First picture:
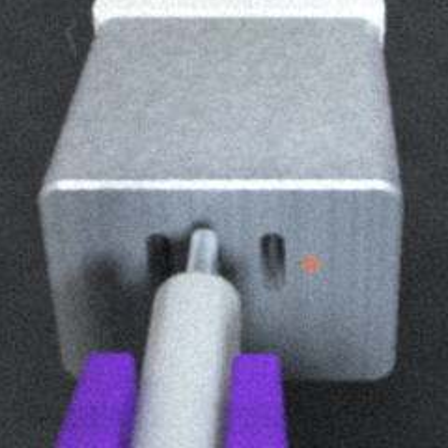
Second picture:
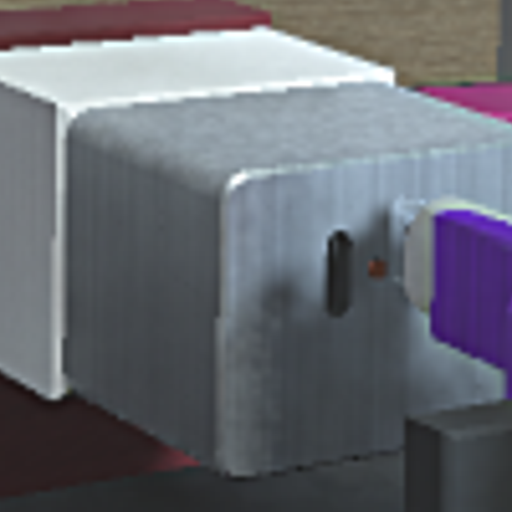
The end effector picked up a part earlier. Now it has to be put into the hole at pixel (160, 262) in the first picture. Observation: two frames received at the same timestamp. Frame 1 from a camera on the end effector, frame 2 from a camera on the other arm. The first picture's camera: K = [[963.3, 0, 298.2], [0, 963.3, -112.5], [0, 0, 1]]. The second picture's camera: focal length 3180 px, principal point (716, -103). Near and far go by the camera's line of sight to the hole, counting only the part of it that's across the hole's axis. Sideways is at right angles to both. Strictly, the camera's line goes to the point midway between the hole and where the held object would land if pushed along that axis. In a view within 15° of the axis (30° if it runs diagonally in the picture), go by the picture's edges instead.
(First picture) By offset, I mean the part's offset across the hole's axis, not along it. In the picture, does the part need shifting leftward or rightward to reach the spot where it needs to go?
It needs shifting leftward.
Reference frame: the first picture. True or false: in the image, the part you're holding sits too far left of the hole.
False
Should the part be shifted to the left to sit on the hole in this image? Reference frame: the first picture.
Yes
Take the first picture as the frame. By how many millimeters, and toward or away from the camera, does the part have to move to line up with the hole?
4 mm away from the camera.
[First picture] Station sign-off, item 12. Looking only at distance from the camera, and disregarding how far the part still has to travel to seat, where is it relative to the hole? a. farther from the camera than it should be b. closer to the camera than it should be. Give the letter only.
b
